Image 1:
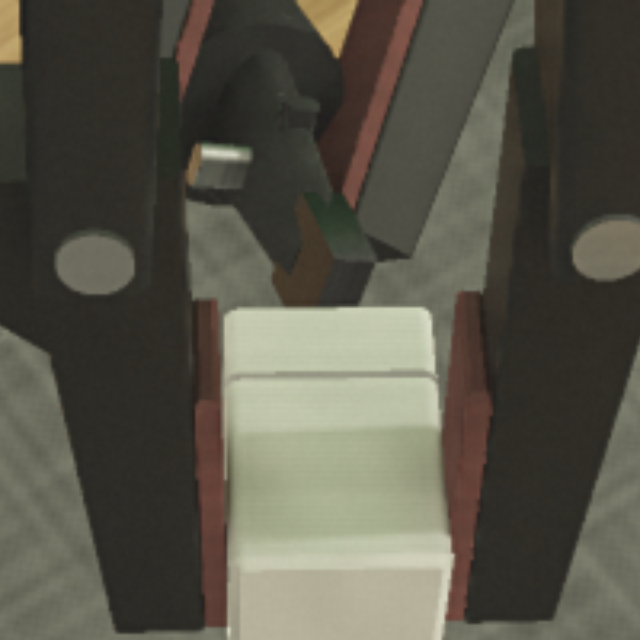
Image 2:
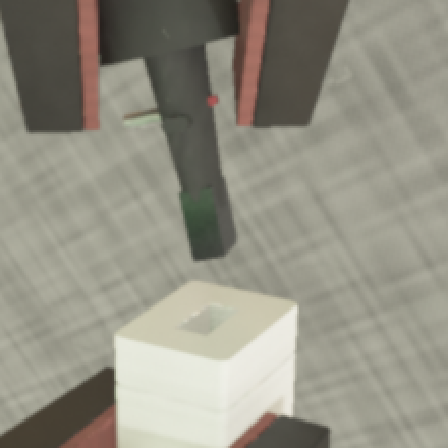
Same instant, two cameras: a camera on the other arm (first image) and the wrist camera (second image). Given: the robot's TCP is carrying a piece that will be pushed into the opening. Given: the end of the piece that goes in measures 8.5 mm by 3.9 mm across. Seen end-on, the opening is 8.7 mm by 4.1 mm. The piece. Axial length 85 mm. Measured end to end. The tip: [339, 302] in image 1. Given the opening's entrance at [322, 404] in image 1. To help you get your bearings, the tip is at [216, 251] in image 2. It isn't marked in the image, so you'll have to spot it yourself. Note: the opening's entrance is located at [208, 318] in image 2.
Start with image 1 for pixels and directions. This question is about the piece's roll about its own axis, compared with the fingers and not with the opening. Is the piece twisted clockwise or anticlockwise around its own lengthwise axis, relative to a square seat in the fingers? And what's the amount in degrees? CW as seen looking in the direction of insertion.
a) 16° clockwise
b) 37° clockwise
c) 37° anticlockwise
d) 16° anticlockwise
a
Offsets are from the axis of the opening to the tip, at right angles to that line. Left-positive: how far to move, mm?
1.8 mm
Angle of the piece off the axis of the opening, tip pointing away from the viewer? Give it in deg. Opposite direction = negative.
-2
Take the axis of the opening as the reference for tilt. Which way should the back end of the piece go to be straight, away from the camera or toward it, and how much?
Toward the camera, 2 degrees.
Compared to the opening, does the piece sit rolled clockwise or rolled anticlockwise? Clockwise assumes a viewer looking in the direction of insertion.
Anticlockwise
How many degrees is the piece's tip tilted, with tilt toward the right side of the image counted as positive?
16°
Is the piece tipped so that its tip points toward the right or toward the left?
Its tip points toward the right.
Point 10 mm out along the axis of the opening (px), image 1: [317, 311]
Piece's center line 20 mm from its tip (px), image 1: [263, 149]
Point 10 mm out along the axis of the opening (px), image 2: [209, 243]
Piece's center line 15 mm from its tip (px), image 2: [190, 128]
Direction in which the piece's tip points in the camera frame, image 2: [0.23, 0.95, 0.23]
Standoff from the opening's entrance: 9.6 mm
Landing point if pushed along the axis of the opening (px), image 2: [215, 325]
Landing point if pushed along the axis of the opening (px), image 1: [344, 392]
